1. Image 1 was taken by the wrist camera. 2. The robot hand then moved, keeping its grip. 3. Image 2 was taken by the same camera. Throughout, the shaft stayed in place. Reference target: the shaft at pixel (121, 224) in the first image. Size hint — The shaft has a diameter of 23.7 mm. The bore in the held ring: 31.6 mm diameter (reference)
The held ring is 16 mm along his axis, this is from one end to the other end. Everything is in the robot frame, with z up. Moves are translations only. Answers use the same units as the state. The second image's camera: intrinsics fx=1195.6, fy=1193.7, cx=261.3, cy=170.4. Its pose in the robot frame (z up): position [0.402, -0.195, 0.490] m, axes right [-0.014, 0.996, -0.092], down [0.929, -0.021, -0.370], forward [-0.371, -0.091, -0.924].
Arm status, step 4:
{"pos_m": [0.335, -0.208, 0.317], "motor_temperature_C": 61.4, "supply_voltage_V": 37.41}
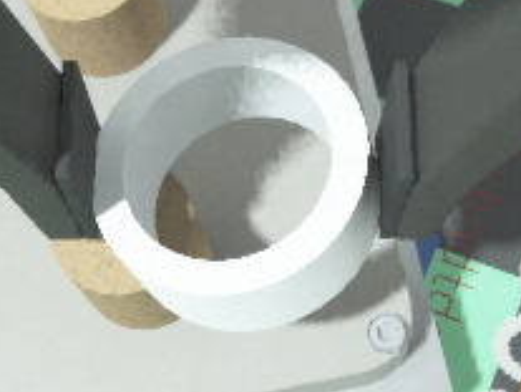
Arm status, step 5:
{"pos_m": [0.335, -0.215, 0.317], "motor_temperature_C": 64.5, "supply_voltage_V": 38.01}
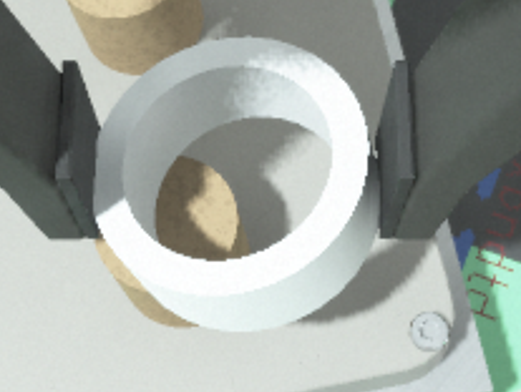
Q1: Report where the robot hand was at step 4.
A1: [0.335, -0.208, 0.317]
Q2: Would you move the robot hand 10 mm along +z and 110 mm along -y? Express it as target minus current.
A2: [0.000, -0.110, 0.010]
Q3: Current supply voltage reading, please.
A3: 38.01 V
